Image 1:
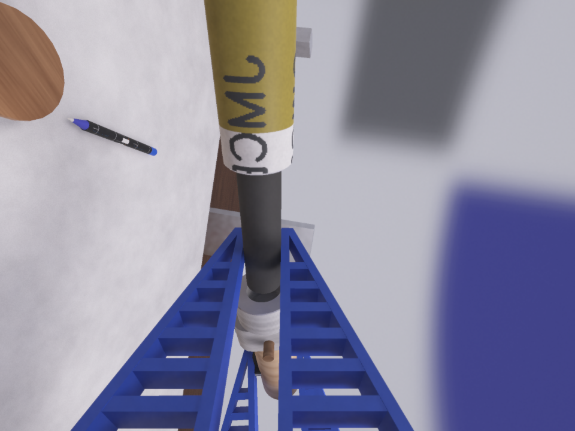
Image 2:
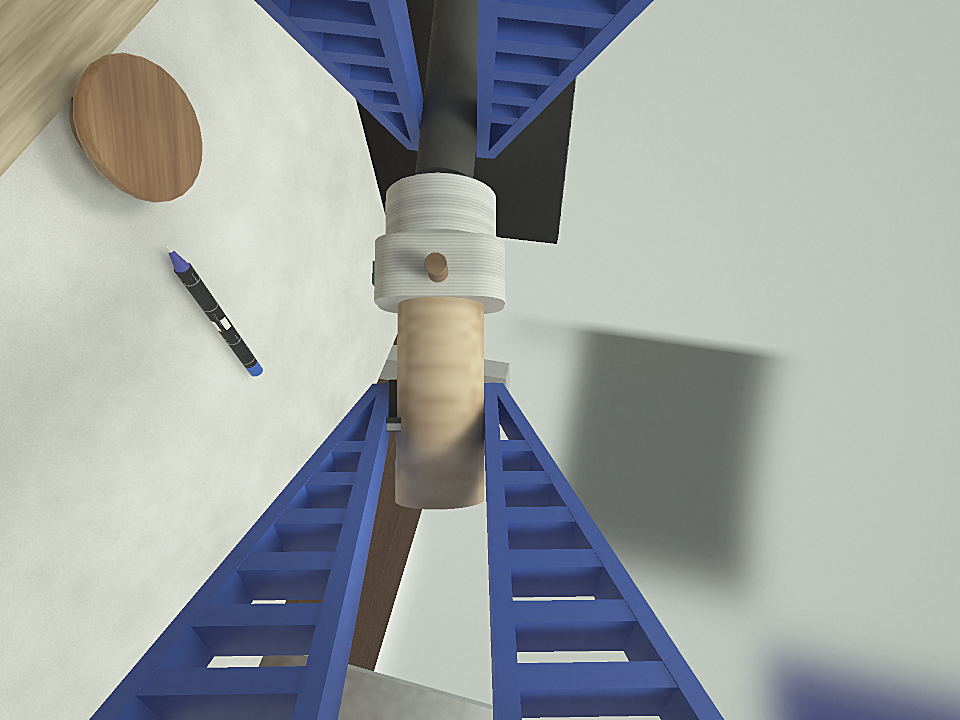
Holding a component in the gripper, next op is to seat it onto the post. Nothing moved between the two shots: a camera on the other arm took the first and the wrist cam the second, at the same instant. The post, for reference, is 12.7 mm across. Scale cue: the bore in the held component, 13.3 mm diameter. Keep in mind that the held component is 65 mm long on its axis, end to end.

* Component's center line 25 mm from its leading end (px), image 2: (441, 310)
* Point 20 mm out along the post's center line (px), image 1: (265, 314)
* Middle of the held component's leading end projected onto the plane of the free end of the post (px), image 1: (263, 280)
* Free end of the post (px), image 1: (263, 280)
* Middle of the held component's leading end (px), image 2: (441, 198)
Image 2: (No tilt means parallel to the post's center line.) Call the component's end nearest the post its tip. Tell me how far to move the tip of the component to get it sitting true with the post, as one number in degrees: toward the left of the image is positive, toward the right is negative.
-6°
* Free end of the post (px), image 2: (443, 180)
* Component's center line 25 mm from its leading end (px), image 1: (271, 329)
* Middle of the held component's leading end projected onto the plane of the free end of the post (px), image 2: (443, 180)
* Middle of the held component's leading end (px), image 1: (264, 288)
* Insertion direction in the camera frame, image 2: [0.10, -0.99, 0.06]
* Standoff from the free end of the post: 0.0041 m
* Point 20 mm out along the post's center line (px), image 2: (434, 270)
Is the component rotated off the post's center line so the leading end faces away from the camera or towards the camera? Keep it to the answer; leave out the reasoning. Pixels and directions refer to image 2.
Away
